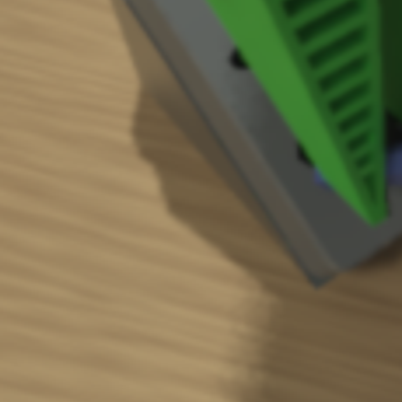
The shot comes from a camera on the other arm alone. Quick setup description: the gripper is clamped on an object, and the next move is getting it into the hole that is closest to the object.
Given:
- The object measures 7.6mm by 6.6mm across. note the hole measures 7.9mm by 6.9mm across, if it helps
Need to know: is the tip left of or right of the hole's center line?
Right
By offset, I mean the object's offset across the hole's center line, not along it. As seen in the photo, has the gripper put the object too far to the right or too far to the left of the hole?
It has put it too far to the right.
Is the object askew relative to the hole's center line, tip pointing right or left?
Left
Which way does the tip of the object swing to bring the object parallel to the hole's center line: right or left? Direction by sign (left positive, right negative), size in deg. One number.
-5
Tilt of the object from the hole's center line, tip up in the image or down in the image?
Up
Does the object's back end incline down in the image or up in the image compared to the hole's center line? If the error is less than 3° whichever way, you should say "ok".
Down
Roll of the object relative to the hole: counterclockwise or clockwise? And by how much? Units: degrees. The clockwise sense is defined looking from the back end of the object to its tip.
1° clockwise
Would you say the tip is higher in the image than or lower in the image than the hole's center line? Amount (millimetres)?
5.4 mm lower
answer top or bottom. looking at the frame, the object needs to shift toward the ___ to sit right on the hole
top
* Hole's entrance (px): (312,150)
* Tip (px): (328,174)
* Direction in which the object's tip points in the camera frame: [-0.43, 0.03, 0.90]
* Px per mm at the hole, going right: 4.3
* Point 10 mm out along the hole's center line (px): (323,142)
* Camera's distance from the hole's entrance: 22.1 cm
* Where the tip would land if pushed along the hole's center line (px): (328,174)
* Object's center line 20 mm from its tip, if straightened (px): (351,159)
